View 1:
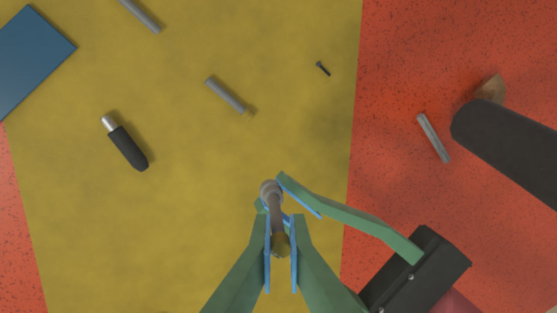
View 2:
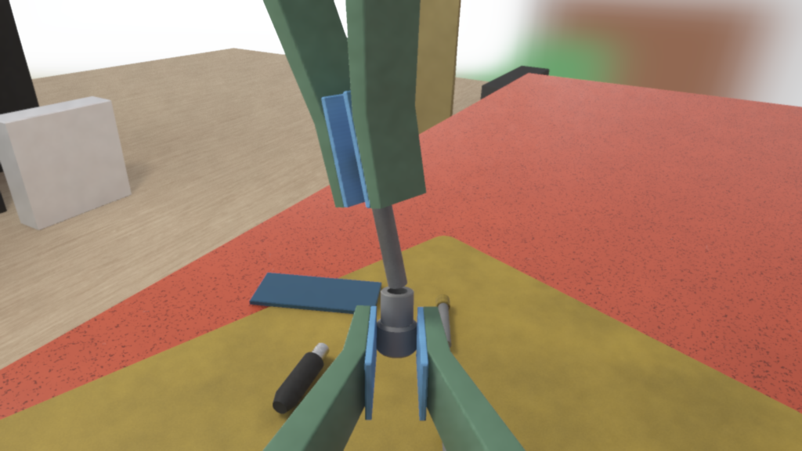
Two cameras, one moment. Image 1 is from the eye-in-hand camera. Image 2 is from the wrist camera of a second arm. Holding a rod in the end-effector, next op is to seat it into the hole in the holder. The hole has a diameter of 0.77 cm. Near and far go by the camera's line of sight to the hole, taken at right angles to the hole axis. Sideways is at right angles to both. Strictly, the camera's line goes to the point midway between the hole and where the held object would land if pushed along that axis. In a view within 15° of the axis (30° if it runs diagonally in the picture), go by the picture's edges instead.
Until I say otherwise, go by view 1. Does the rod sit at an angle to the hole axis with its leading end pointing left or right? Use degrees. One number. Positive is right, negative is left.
7

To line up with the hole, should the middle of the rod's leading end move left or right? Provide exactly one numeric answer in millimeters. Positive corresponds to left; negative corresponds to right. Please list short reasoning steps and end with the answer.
Leading end at [273, 198], hole at [274, 199]
Gap along the axis ≈ 2.2 mm
Pushed straight in, it lands at [272, 197]
Its miss has a component of 0.8 px left
Scale that way ≈ 1.57 px/mm
Offset = 0.8 / 1.57 = 0.5 mm
Answer: -0.5

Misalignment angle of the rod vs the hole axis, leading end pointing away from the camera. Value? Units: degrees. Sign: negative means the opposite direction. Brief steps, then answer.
If it were straight, the rod would be seen about 18° from end-on
It's seen about 30° from end-on
Its back end leans 30 - 18 = 12° farther from the camera, so its leading end points closer to the camera
Answer: -12

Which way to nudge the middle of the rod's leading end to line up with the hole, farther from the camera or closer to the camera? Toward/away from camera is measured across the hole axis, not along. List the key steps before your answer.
View 1: leading end at [273, 198], hole at [274, 199]
View 2: leading end at [397, 284], hole at [397, 290]
Let g be the gap along the axis, d the offset away from view 1's camera, and s the offset to the right in view 1
s ≈ -0.5 mm
In view 1 it looks -0.5 mm out along the axis: 0.31 g + 0.95 d = -0.5
In view 2 it looks 2.5 mm out along the axis: 0.94 g - 0.3 d - 0.15 s = 2.5
Solving: g = 2.2 mm, d = -1.2 mm
Answer: Farther
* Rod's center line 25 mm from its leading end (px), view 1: [276, 220]
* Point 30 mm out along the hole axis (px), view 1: [280, 214]
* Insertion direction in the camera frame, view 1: [-0.14, -0.17, 0.98]
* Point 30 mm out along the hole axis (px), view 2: [398, 211]
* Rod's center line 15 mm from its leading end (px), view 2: [390, 247]
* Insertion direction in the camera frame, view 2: [-0.02, 0.98, 0.22]
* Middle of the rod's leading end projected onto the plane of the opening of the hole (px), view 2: [397, 289]
